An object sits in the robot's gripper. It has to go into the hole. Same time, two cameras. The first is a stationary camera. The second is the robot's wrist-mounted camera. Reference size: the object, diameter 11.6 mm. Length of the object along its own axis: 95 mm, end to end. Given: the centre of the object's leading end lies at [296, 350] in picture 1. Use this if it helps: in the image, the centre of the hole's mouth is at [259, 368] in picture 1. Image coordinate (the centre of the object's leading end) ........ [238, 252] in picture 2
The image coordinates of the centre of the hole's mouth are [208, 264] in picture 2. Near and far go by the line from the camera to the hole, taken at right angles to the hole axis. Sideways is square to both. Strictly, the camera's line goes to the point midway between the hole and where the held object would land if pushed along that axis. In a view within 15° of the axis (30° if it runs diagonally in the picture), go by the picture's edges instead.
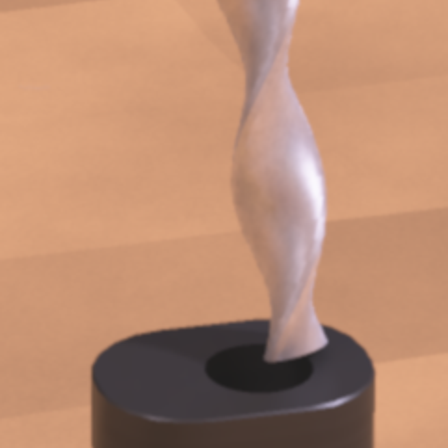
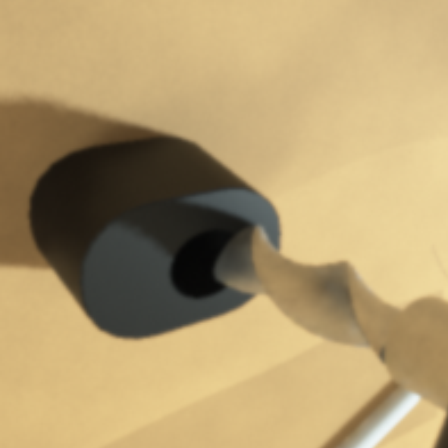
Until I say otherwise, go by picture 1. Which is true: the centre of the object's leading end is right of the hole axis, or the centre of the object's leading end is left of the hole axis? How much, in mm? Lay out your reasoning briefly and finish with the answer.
Leading end at [296, 350], hole at [259, 368]
Gap along the axis ≈ 1.1 mm
Pushed straight in, it lands at [295, 358]
Its miss has a component of 36.8 px right
Scale that way ≈ 8.12 px/mm
Offset = 36.8 / 8.12 = 4.5 mm
Answer: right, 4.5 mm
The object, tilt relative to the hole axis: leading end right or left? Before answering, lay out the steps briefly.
Leading end at [296, 350]
30 mm back along its center line: [270, 111]
If it were straight, that would be at [299, 126]
The difference has a component of 29.4 px left
At about 8.27 px/mm, that's 29.4 / 8.27 = 3.6 mm
Its tail end leans asin(3.6 / 30) = 7° that way, so its leading end points right
Answer: right
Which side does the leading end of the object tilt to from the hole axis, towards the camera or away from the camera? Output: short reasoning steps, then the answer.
If it were straight, the object would be seen about 64° from end-on
It's seen about 78° from end-on
Its tail end leans 78 - 64 = 14° away from the camera, so its leading end points towards the camera
Answer: towards
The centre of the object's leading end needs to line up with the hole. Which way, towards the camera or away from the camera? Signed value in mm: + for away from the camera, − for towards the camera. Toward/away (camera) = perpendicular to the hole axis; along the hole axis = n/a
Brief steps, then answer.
Picture 1: leading end at [296, 350], hole at [259, 368]
Picture 2: leading end at [238, 252], hole at [208, 264]
Let g be the gap along the axis, d the offset away from picture 1's camera, and s the offset to the right in picture 1
s ≈ 4.5 mm
In picture 1 it looks 2.3 mm out along the axis: 0.89 g + 0.45 d = 2.3
In picture 2 it looks 2.1 mm out along the axis: 0.63 g - 0.49 d + 0.61 s = 2.1
Solving: g = 1.2 mm, d = 2.8 mm
Answer: -2.8
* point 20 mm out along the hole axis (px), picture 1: [260, 220]
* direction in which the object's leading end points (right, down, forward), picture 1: [0.11, 0.97, 0.20]
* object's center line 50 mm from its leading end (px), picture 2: [406, 334]
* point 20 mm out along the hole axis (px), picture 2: [266, 321]
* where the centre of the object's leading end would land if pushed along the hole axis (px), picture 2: [235, 249]
